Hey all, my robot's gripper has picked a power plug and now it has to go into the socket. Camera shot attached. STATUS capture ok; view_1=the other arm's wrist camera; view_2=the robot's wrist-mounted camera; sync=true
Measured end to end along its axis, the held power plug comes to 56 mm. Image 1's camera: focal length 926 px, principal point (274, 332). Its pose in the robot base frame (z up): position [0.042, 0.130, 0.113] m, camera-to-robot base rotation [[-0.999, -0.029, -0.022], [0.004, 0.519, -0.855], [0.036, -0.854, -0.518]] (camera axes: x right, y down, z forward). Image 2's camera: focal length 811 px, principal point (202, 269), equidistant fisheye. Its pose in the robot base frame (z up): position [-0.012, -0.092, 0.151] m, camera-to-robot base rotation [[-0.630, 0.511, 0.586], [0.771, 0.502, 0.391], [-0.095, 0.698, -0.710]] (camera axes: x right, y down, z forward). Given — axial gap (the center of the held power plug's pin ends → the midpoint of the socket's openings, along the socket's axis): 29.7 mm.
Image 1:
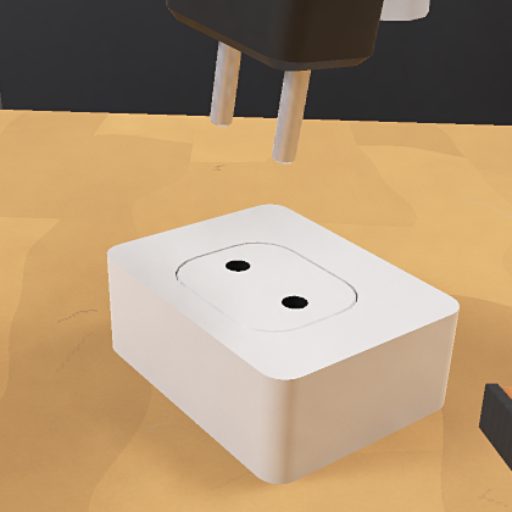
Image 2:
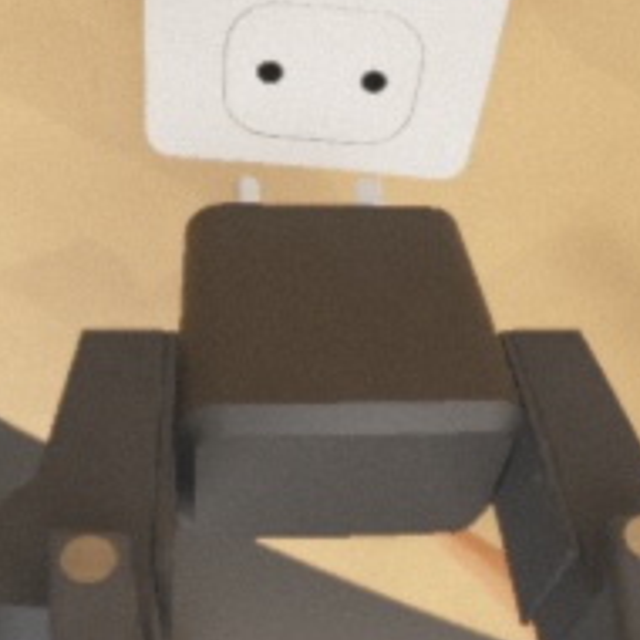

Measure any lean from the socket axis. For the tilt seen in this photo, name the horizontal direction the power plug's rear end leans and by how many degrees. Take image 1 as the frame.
Right, 7°

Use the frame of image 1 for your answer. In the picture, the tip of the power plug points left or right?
left

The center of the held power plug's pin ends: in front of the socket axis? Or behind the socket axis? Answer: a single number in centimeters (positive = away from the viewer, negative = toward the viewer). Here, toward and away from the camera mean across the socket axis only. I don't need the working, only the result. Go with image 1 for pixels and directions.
0.08

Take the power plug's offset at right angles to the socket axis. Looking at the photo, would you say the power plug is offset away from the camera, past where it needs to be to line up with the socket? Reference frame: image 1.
Yes

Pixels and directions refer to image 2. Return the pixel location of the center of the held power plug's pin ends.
(306, 187)

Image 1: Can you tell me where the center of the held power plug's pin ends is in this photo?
(250, 141)

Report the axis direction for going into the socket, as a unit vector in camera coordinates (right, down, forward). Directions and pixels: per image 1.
[-0.04, 0.85, 0.52]

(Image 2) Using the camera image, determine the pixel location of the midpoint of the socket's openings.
(322, 76)

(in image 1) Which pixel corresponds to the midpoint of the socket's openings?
(265, 283)

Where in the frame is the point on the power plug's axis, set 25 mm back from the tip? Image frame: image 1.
(270, 4)

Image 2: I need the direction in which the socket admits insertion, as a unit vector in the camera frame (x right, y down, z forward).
[0.09, -0.70, 0.71]

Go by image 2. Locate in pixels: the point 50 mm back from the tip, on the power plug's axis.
(344, 448)

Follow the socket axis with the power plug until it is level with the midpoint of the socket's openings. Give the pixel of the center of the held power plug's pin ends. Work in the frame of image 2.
(305, 86)

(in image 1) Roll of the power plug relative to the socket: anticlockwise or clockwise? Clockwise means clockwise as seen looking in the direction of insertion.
Anticlockwise

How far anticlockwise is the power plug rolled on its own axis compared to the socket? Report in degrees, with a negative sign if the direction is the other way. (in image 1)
2

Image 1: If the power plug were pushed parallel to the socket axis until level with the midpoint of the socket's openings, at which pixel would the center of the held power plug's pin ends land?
(247, 281)

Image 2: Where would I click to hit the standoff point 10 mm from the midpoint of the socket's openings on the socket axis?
(323, 106)

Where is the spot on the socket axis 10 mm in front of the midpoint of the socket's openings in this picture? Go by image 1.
(266, 238)

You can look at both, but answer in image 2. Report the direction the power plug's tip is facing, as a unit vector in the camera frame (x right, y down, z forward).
[0.01, -0.64, 0.77]

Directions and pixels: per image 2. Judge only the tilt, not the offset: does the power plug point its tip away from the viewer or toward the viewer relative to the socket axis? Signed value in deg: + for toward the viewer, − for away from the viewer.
-4
